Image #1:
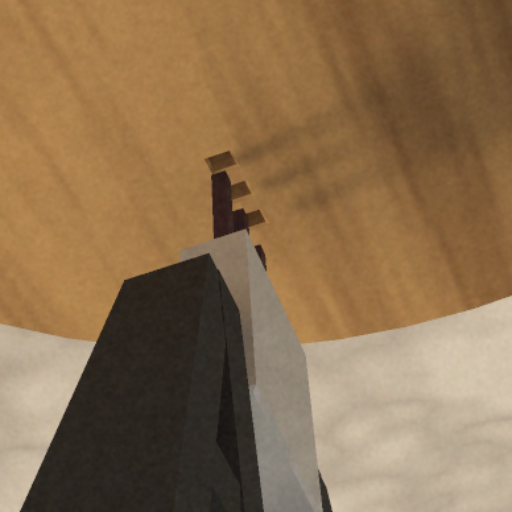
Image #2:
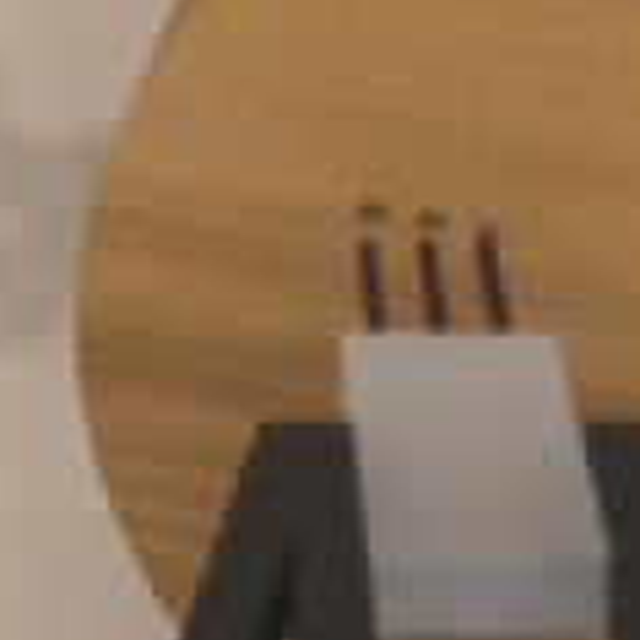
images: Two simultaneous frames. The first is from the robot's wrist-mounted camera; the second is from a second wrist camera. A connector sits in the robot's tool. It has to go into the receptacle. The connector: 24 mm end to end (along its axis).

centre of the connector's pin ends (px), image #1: (238, 215)
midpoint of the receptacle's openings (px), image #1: (237, 192)
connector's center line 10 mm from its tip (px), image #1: (244, 308)
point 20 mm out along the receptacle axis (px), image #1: (282, 433)
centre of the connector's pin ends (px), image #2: (425, 246)
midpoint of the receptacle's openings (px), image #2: (429, 225)
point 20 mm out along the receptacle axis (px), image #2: (380, 497)
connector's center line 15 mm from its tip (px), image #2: (460, 449)
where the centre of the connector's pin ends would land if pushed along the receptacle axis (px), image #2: (429, 222)
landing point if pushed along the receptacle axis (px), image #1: (234, 193)
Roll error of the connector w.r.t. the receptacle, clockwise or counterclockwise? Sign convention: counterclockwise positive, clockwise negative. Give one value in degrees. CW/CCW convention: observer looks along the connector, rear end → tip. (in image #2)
1
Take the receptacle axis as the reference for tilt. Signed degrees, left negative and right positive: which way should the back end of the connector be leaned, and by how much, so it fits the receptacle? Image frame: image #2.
-14°
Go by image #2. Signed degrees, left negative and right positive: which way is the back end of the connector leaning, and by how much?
+14°
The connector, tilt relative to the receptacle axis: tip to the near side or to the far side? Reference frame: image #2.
far side
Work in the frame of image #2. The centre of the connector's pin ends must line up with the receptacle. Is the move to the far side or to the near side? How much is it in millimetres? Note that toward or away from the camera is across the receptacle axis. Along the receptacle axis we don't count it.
0.2 mm to the far side
